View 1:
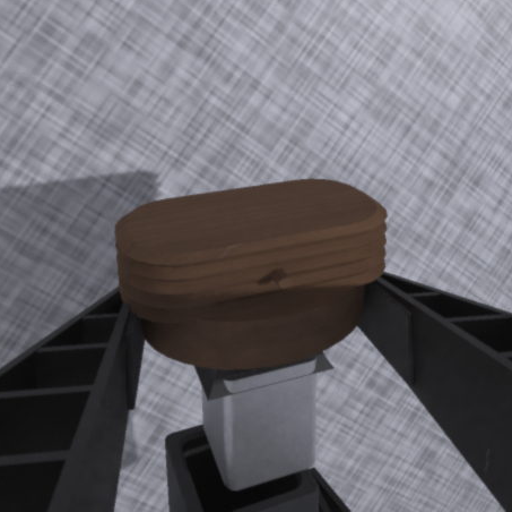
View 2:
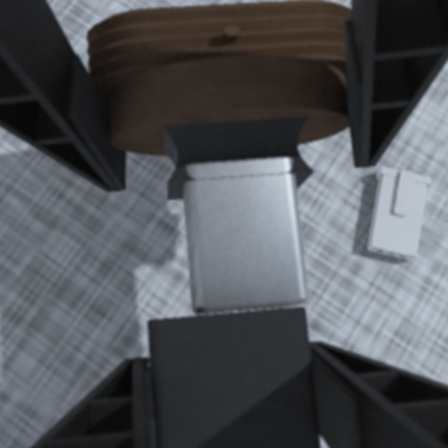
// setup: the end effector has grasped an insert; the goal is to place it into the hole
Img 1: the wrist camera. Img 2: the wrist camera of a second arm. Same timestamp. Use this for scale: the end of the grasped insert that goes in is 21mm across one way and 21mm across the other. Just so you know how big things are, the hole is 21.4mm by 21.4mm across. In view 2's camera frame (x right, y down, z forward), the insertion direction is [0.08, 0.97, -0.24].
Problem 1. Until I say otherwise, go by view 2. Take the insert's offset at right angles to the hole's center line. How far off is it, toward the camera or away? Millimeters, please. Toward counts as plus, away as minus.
-2.8 mm
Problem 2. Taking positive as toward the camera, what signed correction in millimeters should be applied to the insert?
+2.8 mm
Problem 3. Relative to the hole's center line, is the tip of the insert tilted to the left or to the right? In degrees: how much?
0°
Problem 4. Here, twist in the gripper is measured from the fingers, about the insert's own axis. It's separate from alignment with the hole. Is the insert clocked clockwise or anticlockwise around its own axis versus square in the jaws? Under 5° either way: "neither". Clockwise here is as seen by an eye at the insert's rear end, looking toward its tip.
Anticlockwise
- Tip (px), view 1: [257, 445]
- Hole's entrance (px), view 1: [237, 460]
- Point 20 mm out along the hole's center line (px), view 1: [235, 383]
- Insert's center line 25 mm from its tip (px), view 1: [255, 348]
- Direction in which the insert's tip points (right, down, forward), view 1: [0.02, 0.97, 0.23]
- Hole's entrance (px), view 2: [220, 313]
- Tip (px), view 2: [247, 309]
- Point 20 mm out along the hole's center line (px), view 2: [211, 208]
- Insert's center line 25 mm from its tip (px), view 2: [235, 181]
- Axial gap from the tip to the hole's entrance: 0.4 mm
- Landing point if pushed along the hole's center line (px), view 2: [248, 311]
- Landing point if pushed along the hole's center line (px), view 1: [257, 446]
